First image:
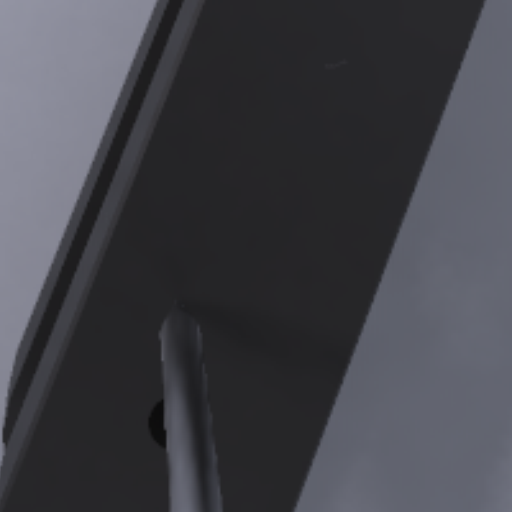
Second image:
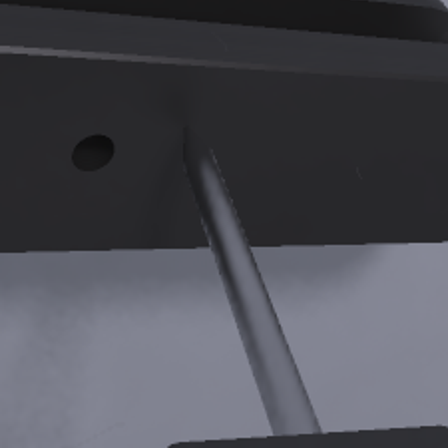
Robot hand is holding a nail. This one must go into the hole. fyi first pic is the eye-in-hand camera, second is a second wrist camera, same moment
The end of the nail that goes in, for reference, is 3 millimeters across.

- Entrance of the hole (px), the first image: [174, 423]
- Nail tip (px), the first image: [177, 303]
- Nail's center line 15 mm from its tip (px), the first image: [188, 423]
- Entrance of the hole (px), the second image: [93, 153]
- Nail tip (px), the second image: [186, 127]
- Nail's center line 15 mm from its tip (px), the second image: [231, 250]
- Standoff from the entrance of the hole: 0.2 mm
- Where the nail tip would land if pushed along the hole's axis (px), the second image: [186, 126]
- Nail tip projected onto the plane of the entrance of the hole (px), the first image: [177, 302]

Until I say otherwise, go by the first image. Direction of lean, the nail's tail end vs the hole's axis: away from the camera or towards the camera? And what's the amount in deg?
0 degrees

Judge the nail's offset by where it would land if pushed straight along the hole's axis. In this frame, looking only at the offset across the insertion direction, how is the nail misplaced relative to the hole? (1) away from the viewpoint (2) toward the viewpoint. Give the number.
2

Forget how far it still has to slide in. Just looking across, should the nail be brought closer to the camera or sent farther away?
farther away

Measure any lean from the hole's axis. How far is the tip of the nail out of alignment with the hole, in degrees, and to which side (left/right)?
2 degrees, right

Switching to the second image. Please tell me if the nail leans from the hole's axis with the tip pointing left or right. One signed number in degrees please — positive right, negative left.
0
